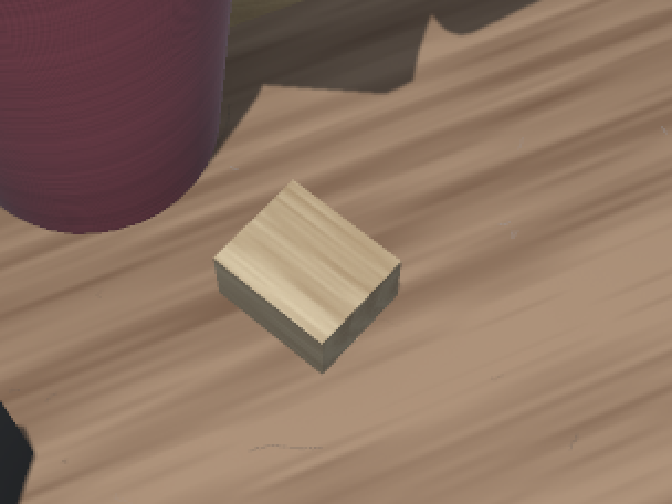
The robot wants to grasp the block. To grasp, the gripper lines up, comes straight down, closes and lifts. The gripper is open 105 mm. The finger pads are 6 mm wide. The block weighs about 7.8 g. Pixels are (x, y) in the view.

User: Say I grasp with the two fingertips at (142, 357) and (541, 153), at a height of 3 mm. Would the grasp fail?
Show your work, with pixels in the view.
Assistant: Way in: clear.
The fingers overlap it by 14 mm from their tips.
Width at the pads: 26 mm
Once gripped, the pads press on it about 5° from head-on.
Weight: about 7.8 g
Center of mass: (307, 277), 4 mm horizontally from the middle of where it's gripped
The pads can hold that.
Answer: No.
